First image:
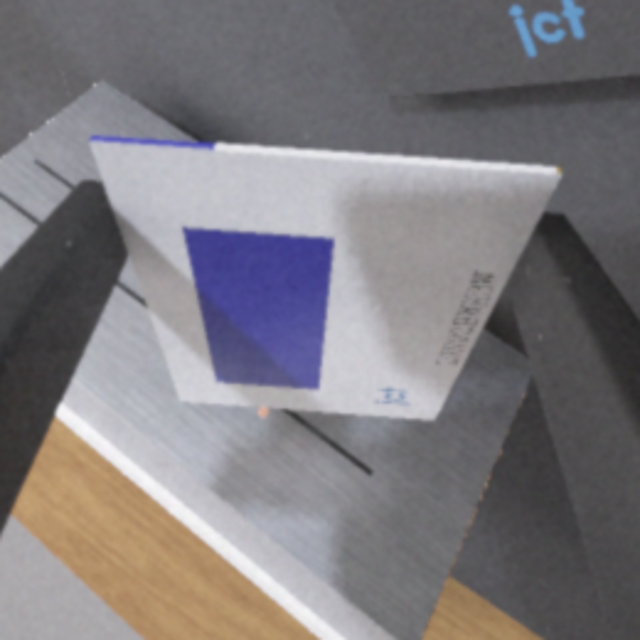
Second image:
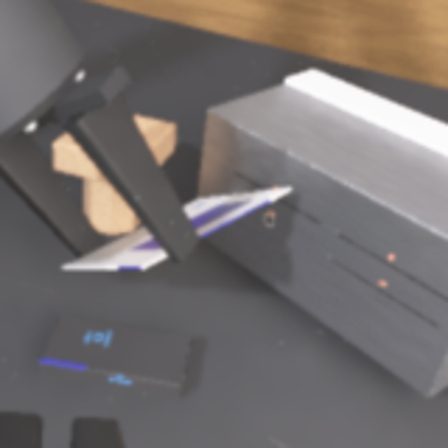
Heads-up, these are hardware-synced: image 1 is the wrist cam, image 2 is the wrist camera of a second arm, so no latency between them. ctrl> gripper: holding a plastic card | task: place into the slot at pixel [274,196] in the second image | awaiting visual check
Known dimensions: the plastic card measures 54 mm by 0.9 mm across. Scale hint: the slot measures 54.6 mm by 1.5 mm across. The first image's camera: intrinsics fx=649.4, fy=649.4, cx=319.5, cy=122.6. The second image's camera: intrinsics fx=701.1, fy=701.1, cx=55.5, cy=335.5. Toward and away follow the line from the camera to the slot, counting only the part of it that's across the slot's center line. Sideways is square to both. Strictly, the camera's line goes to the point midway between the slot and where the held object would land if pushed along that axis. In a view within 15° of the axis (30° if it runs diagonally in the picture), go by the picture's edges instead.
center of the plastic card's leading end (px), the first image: (307, 408)
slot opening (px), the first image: (272, 398)
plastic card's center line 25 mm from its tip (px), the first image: (310, 362)
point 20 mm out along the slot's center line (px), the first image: (281, 371)
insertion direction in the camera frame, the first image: [-0.15, 0.61, 0.78]
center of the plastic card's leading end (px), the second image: (241, 195)
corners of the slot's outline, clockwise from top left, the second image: (234, 170), (319, 221), (318, 223), (234, 173)
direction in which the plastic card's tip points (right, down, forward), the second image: [0.78, -0.43, 0.45]
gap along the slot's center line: 12.3 mm
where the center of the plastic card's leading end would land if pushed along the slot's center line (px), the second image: (261, 187)
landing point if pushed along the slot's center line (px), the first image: (300, 423)

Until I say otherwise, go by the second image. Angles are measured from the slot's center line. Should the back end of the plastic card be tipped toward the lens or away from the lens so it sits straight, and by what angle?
Away from the lens, 6°

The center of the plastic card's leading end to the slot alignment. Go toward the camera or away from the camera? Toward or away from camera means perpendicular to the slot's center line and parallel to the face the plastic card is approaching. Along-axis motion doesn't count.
toward

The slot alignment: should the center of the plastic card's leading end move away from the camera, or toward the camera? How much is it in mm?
5.8 mm toward

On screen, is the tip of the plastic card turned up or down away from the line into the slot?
up

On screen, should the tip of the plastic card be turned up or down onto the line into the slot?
down

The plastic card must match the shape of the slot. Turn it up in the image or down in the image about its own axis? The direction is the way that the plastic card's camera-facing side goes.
down
